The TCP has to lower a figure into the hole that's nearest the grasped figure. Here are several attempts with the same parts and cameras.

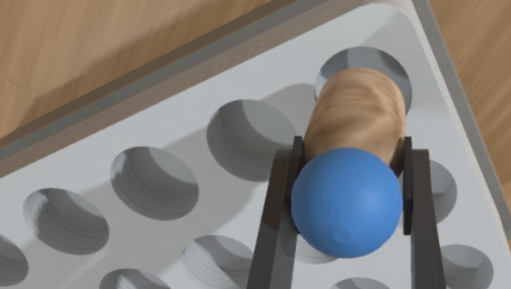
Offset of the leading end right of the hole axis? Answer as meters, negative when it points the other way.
0.0000

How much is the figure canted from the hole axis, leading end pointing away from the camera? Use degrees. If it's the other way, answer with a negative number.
0

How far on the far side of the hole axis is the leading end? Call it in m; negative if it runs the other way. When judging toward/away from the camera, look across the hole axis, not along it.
0.0000

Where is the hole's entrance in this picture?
x=363, y=95

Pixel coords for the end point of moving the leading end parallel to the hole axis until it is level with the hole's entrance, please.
x=363, y=95

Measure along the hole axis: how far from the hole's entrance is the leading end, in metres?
0.0119 m

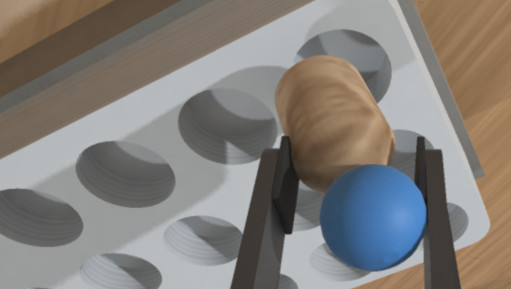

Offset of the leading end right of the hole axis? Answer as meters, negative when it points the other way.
-0.0071

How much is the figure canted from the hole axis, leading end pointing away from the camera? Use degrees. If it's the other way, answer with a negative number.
0

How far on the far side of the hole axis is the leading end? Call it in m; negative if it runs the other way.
-0.0015

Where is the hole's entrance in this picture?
x=341, y=76

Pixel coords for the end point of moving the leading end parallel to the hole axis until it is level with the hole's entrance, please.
x=318, y=73

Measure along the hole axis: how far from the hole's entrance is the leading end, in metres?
0.0122 m

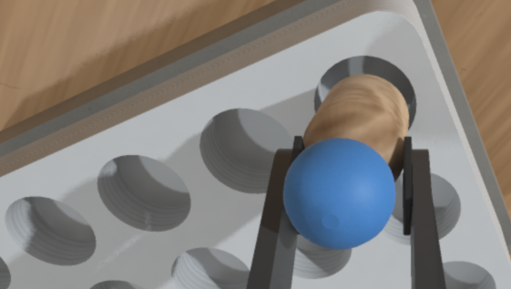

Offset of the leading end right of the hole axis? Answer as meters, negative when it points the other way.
0.0005

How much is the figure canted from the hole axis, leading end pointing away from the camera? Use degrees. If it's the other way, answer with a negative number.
5

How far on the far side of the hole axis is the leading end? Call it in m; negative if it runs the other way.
0.0022

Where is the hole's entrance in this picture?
x=365, y=106

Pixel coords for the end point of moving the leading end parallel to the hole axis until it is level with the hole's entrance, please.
x=365, y=113

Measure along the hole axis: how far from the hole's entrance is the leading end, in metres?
0.0030 m

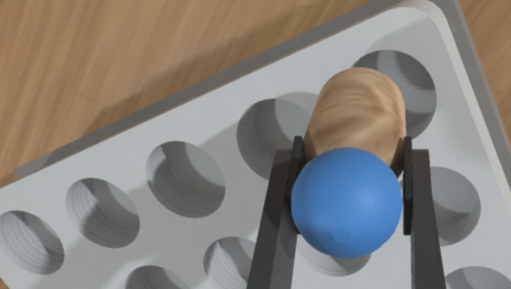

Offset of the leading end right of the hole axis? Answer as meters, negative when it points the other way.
-0.0063

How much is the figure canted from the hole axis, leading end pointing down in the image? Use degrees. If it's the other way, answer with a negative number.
-7

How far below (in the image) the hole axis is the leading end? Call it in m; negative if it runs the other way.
0.0000

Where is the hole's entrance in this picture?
x=388, y=99

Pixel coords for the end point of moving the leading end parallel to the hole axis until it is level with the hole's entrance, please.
x=369, y=98

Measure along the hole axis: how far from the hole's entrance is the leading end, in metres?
0.0137 m

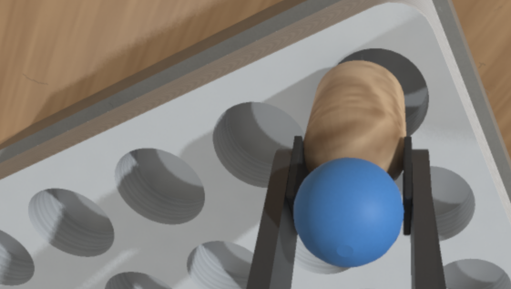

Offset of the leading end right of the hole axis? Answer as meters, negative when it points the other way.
-0.0048

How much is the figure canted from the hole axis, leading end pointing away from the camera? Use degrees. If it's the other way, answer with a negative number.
-5

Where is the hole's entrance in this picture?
x=376, y=99

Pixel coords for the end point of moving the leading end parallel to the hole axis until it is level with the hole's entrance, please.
x=360, y=98

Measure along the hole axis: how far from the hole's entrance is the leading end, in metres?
0.0028 m

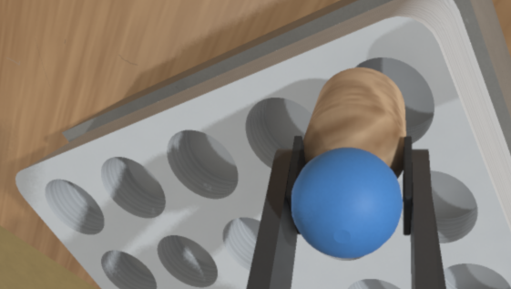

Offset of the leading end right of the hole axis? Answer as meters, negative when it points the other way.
-0.0044

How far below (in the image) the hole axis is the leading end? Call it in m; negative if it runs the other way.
-0.0036

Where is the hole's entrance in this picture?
x=386, y=104

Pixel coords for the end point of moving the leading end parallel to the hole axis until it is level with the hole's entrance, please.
x=373, y=93

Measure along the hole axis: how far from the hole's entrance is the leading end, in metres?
0.0133 m

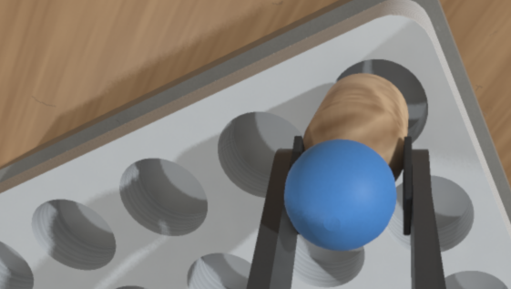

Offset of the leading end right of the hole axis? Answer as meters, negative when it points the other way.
-0.0034

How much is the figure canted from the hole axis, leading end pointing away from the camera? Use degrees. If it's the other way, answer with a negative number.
0

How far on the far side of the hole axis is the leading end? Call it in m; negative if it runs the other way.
0.0012

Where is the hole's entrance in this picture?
x=377, y=109

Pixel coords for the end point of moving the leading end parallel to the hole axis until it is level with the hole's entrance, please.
x=366, y=110

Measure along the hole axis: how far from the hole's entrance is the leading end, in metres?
0.0057 m

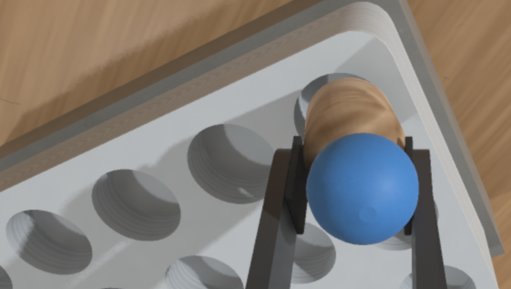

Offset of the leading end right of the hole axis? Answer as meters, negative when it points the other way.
0.0023

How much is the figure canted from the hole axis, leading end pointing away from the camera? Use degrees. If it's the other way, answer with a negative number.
9

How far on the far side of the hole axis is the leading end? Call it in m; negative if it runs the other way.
-0.0041

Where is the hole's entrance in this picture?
x=342, y=119

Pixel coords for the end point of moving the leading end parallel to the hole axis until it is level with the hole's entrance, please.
x=351, y=110

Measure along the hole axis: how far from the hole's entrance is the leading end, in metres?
0.0083 m
